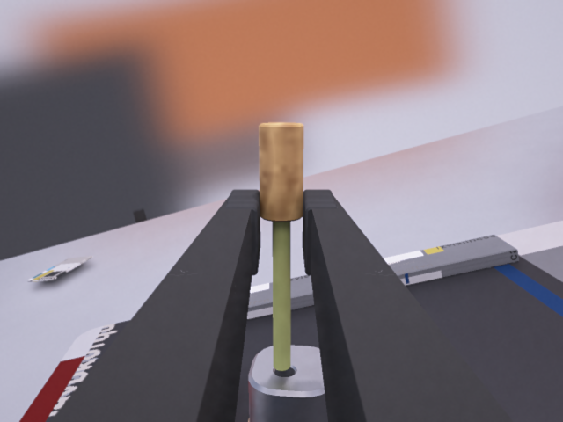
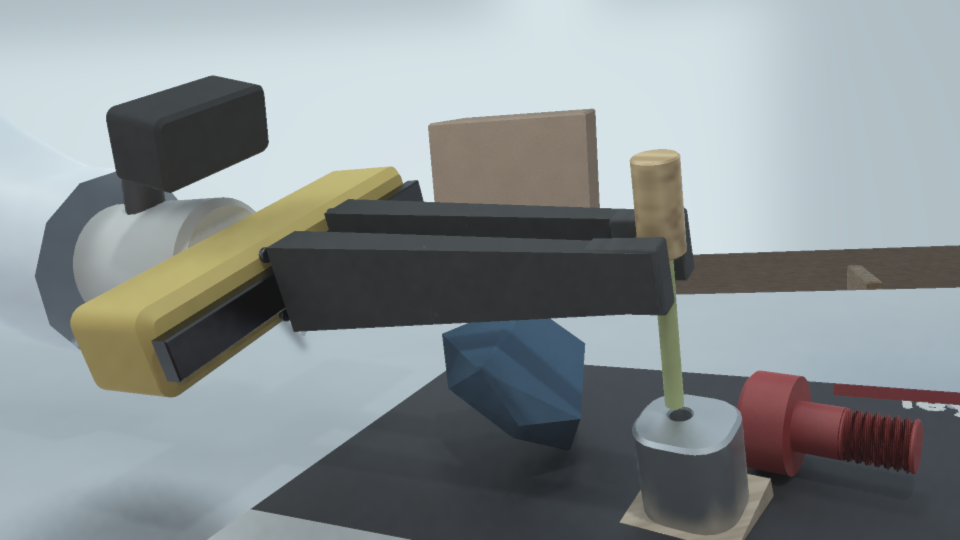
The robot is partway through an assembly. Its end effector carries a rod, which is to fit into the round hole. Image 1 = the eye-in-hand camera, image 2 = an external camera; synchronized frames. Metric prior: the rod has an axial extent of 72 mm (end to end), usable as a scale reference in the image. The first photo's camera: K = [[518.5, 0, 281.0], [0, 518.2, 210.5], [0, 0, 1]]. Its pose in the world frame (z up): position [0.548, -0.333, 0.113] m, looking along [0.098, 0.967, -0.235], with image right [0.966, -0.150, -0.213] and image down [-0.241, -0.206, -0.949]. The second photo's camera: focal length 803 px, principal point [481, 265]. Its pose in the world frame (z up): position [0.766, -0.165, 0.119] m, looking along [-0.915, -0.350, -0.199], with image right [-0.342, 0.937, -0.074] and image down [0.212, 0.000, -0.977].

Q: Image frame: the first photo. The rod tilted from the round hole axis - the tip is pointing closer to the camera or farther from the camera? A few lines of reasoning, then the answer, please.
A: If it were straight, the rod would be seen about 58° from end-on
It's seen about 60° from end-on
Its tail end leans 60 - 58 = 2° farther from the camera, so its tip points closer to the camera
Answer: Closer
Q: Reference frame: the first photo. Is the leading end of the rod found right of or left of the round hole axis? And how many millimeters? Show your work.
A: Tip at [281, 367], round hole at [284, 370]
Gap along the axis ≈ 2.0 mm
Pushed straight in, it lands at [281, 373]
Its miss has a component of 2.9 px left
Scale that way ≈ 3.32 px/mm
Offset = 2.9 / 3.32 = 0.9 mm
Answer: Left, 0.9 mm
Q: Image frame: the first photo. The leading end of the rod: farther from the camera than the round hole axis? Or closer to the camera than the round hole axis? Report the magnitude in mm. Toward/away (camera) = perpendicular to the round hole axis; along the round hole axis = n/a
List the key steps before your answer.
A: The first photo: tip at [281, 367], round hole at [284, 370]
The second photo: tip at [674, 405], round hole at [680, 413]
Let g be the gap along the axis, d the offset away from the first photo's camera, and s the offset to the right in the first photo
s ≈ -0.9 mm
In the first photo it looks 0.9 mm out along the axis: 0.84 g + 0.54 d = 0.9
In the second photo it looks -1.2 mm across the axis (right is positive): 0.95 d - 0.32 s = -1.2
Solving: g = 2.1 mm, d = -1.6 mm
Answer: Closer, 1.6 mm
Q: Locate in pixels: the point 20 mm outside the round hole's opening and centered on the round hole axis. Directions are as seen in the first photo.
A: [284, 309]
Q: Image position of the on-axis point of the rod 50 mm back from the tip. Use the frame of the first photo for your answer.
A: [281, 203]
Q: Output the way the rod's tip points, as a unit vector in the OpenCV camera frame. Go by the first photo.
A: [0.00, 0.97, 0.22]
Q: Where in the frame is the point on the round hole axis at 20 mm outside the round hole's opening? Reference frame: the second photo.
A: [672, 350]
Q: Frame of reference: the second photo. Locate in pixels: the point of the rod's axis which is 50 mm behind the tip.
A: [661, 238]
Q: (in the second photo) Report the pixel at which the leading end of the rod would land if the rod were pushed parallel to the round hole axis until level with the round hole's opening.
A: [675, 411]
